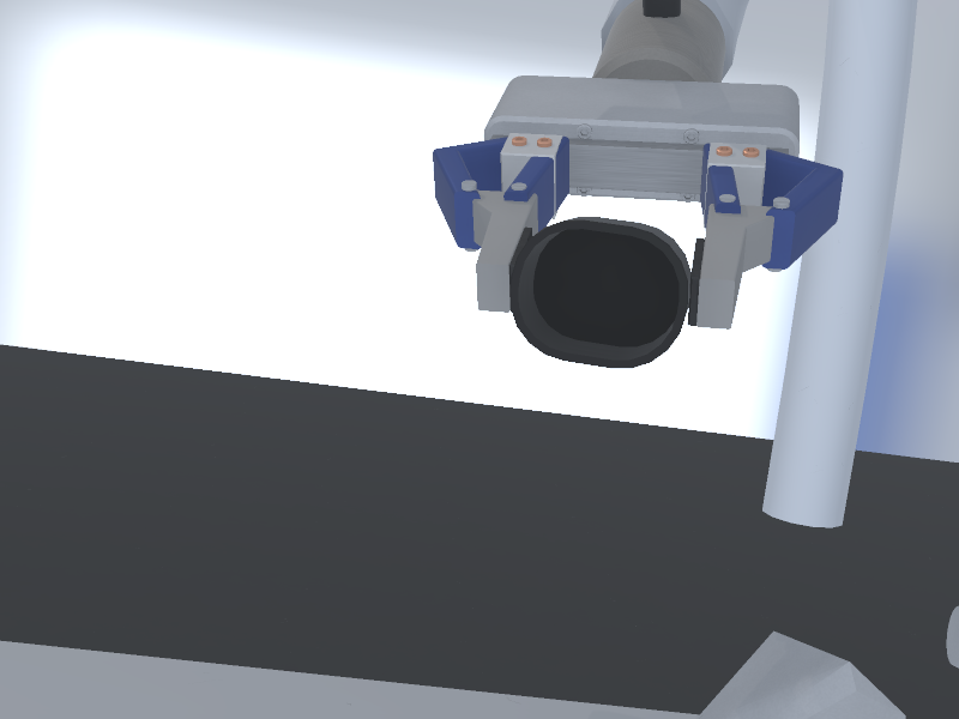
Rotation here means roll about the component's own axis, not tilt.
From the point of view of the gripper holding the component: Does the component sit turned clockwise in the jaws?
no

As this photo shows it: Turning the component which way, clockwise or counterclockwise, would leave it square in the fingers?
counterclockwise
